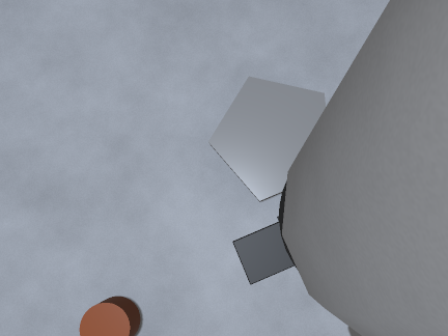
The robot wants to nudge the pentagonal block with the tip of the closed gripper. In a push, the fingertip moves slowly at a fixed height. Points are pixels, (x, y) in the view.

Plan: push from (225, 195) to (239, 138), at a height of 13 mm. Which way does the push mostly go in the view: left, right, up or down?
up

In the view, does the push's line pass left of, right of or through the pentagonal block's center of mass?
Left of it

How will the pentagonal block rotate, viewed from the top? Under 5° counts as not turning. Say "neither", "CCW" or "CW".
CW
